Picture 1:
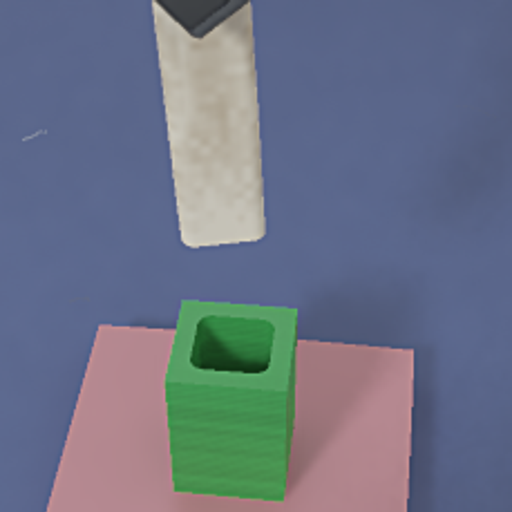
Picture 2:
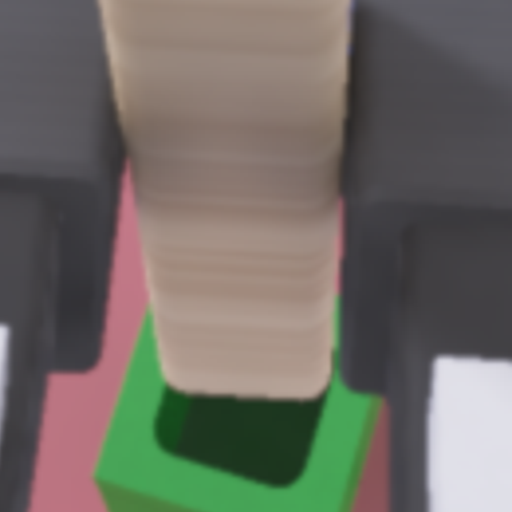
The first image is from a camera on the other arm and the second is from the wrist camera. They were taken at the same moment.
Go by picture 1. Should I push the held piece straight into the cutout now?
Not yet. Swing the held piece's top 2.1° to the right, pivoting on its lower end. Roll it 13.5° clockwise, as seen from its top. Move the held piece 1 mm to the right and 1 mm nearer to the camera. Then push it straight in.
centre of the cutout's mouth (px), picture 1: (232, 343)
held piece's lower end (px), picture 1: (220, 218)
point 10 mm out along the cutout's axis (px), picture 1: (231, 290)
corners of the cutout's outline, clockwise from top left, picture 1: (199, 314), (276, 320), (268, 374), (188, 368)
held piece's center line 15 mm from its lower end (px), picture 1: (211, 120)
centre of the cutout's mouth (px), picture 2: (245, 393)
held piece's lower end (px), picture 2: (249, 310)
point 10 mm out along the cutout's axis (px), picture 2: (241, 364)
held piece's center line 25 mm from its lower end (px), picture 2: (244, 194)
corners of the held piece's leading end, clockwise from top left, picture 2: (172, 222), (338, 232), (328, 400), (159, 389)
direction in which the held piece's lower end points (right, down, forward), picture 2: [0.01, 0.48, 0.88]
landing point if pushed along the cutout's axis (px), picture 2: (257, 378)
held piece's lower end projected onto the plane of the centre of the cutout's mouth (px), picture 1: (225, 340)
